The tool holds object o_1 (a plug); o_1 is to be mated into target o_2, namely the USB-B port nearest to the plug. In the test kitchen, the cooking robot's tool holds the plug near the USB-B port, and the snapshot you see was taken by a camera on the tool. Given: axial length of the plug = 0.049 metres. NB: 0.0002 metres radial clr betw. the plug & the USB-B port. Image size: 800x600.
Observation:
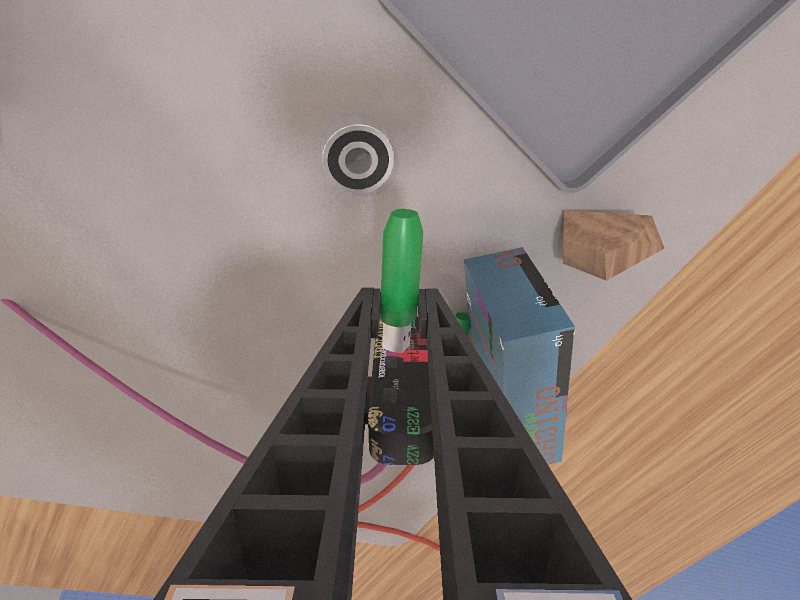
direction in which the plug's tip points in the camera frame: [-0.05, 0.88, 0.48]
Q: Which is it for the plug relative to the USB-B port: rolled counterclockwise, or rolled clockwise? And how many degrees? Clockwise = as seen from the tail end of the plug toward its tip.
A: clockwise, 29°
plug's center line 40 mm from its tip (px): [402, 241]
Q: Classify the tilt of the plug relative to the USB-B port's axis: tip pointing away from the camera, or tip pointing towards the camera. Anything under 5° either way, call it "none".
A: none
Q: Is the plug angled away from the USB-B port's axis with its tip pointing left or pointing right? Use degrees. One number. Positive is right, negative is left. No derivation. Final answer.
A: -3
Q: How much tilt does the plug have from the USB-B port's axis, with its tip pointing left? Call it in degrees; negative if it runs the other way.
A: 3
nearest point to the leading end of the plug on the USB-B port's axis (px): [393, 346]
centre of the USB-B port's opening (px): [393, 395]
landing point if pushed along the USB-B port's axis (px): [396, 395]
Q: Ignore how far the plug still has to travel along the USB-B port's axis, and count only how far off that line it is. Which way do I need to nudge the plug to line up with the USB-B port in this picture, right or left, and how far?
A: Left, 1.3 mm
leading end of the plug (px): [396, 346]
